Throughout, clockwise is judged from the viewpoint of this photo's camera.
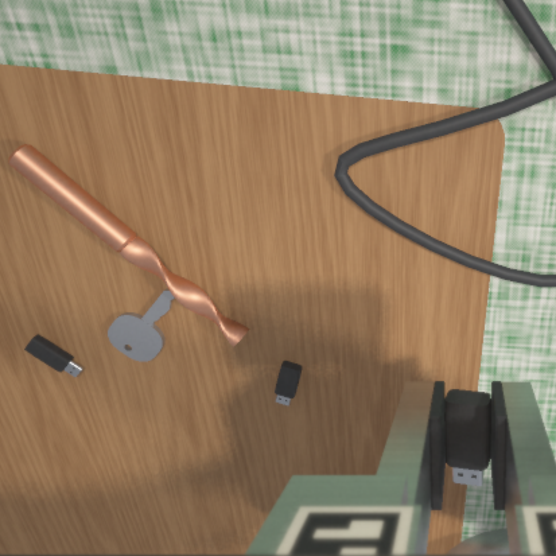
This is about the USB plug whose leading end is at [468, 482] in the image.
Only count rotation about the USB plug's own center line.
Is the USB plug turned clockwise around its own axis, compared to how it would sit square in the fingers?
Yes
